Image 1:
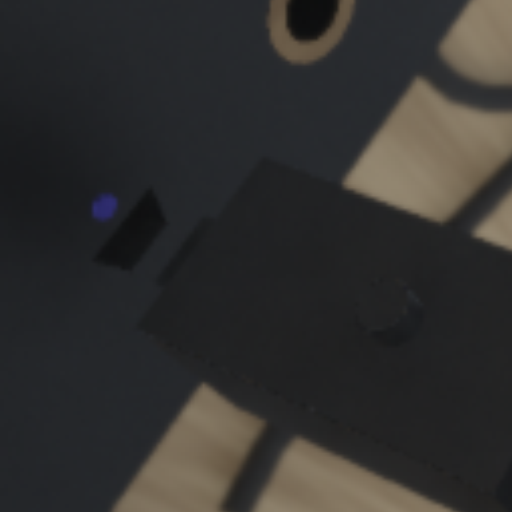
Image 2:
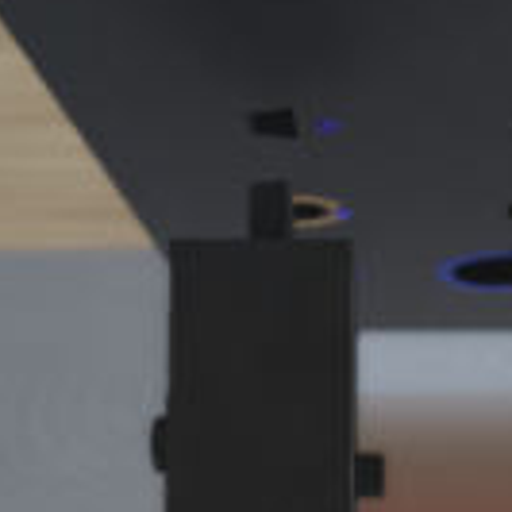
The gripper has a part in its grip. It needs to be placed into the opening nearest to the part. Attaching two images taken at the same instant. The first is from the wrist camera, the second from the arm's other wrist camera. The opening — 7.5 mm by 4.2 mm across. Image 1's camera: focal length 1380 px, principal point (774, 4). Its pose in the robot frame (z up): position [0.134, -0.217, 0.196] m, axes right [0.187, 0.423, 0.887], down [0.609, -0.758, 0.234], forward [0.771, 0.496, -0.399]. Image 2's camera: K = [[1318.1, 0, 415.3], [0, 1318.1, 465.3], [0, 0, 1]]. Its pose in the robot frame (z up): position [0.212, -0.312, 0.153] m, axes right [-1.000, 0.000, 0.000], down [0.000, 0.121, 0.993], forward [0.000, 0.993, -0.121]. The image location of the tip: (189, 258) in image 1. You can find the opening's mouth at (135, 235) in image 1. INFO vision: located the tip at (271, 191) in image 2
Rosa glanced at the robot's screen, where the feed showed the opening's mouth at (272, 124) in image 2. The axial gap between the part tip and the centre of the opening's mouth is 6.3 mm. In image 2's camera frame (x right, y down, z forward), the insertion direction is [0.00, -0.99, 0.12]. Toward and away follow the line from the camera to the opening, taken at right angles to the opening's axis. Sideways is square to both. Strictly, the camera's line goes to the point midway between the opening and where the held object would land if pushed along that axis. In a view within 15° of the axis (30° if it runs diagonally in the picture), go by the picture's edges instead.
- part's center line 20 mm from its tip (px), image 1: (378, 339)
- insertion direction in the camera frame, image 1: [-0.89, -0.23, 0.40]
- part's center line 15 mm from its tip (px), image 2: (269, 355)
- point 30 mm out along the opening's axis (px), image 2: (268, 452)
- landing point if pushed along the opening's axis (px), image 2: (272, 124)
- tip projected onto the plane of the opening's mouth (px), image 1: (135, 235)
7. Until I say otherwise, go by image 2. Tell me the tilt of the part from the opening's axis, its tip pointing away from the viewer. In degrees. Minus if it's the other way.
0
